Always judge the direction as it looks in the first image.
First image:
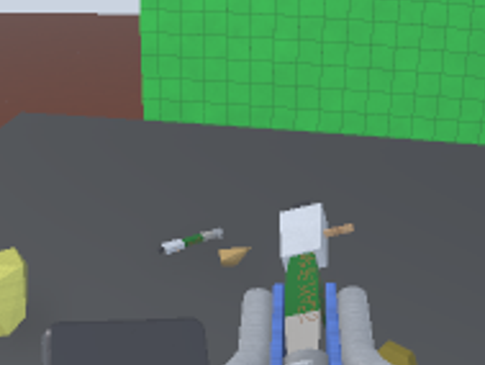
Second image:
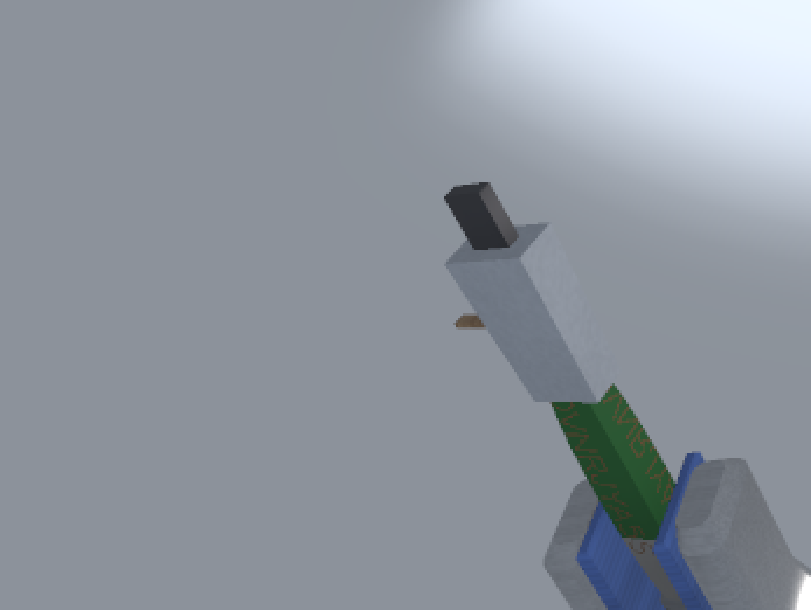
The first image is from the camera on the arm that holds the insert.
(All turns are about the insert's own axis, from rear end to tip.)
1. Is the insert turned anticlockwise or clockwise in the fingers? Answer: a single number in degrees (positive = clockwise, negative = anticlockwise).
-14
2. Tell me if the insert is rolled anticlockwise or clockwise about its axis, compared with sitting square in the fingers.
Anticlockwise
